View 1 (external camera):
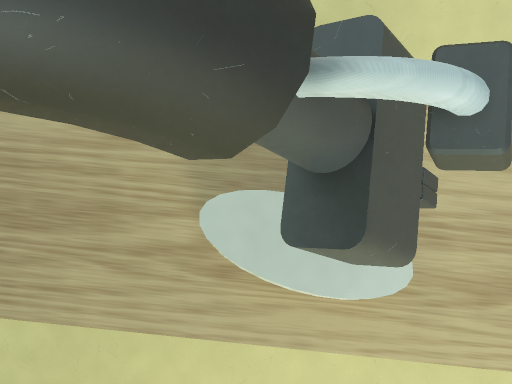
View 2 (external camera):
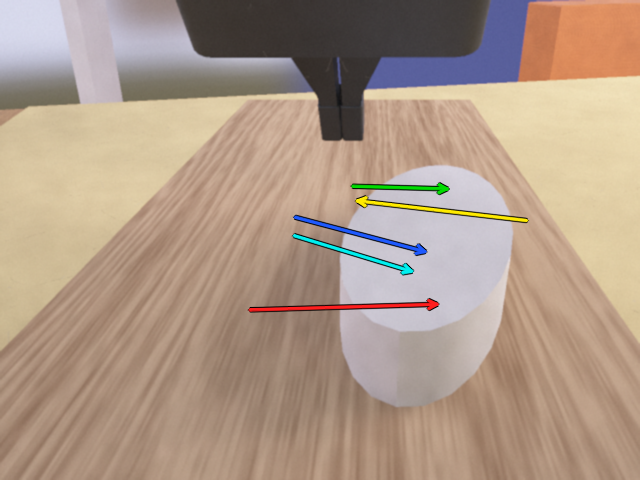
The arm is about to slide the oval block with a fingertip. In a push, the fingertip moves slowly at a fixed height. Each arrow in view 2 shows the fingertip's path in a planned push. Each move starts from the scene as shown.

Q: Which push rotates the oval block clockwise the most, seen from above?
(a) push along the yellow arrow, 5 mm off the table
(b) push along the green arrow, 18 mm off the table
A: (b)
